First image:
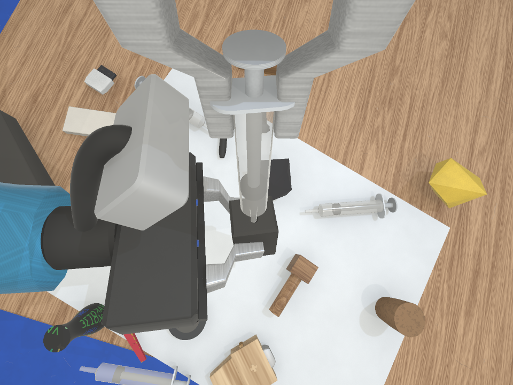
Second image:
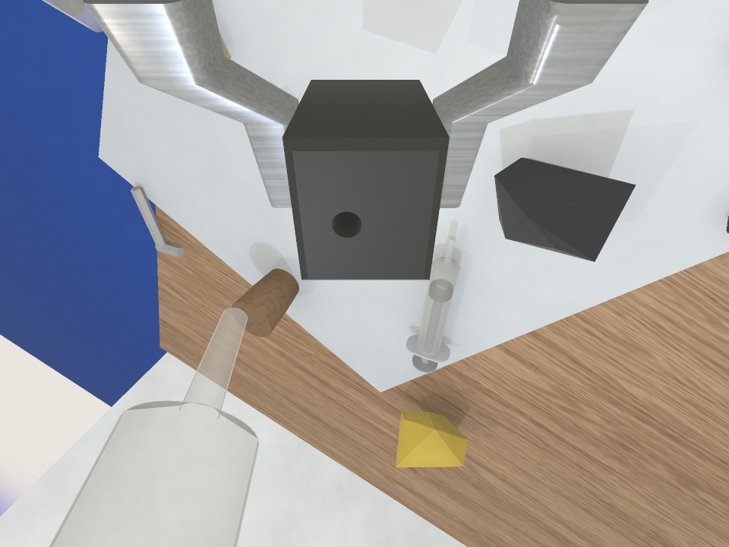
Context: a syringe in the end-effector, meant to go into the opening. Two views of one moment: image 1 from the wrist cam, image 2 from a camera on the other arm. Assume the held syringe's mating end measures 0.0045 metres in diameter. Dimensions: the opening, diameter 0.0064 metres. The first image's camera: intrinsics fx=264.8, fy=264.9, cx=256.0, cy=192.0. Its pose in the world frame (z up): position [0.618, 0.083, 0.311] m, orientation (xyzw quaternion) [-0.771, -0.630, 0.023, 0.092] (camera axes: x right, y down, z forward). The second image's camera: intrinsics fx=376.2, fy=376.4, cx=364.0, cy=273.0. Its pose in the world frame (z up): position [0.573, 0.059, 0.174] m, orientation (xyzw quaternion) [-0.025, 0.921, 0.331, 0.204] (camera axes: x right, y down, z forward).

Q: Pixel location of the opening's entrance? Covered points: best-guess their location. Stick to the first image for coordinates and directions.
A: (254, 218)
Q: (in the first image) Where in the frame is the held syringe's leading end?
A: (253, 220)
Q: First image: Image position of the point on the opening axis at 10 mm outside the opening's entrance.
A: (254, 212)
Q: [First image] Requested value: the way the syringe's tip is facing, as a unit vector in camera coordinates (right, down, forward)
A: [-0.01, 0.54, 0.84]
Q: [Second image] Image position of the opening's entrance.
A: (346, 225)
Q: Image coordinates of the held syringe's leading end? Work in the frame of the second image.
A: (235, 316)
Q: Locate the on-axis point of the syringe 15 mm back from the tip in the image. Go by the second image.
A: (201, 408)
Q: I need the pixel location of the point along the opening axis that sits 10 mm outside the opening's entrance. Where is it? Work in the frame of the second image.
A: (345, 252)
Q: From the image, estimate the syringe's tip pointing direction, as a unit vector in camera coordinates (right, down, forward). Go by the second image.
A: [0.00, -0.64, 0.77]
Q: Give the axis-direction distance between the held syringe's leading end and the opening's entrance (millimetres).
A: 29
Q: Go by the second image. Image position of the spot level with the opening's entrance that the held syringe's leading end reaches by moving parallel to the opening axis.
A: (272, 216)
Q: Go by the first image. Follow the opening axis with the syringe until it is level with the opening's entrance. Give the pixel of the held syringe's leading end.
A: (254, 238)
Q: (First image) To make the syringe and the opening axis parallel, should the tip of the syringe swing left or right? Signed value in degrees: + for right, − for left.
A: 1
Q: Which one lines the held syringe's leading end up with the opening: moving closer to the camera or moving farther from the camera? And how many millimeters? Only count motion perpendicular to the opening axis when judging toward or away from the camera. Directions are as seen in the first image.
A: 16 mm farther
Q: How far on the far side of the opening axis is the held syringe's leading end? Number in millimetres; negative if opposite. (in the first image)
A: -16
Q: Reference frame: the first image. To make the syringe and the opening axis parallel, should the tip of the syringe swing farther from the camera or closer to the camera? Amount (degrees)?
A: 0°
